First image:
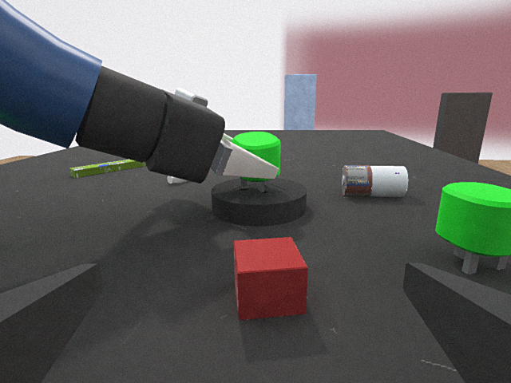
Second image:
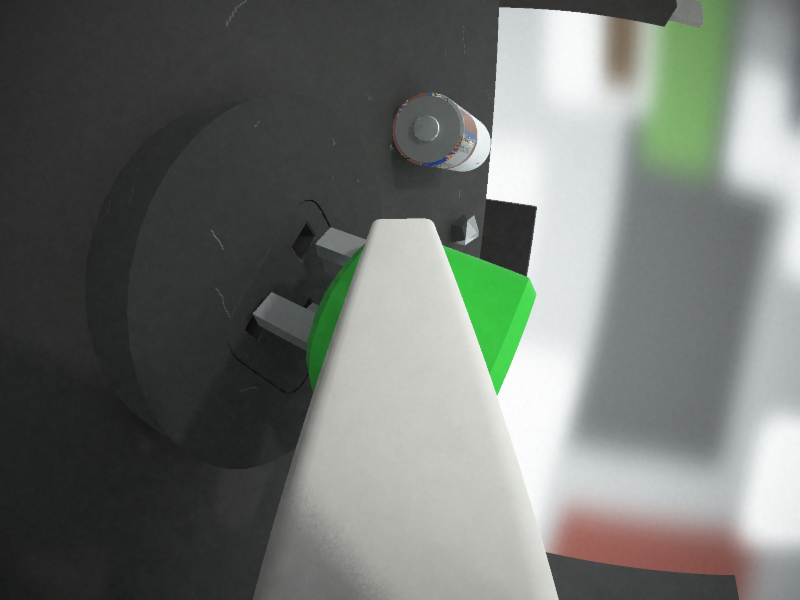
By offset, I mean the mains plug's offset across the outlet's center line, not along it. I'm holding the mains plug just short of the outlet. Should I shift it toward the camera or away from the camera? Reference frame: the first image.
I should shift it toward the camera.
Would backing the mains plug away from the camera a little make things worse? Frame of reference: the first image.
Yes
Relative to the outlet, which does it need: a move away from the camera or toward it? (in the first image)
toward
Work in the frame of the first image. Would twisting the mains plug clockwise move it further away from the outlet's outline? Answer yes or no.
Yes
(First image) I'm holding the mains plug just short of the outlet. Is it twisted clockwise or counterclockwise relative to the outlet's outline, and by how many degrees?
Clockwise, 10.2 degrees.
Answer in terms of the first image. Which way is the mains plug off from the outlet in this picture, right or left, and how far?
Left, 1.2 mm
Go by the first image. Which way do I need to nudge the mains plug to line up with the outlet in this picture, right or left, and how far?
Right, 1.2 mm
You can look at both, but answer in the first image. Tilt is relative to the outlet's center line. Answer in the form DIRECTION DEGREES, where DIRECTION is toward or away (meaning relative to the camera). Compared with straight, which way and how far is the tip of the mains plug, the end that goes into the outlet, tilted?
away 10.3
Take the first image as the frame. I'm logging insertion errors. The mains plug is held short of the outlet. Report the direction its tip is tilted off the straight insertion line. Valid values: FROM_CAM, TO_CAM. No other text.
FROM_CAM
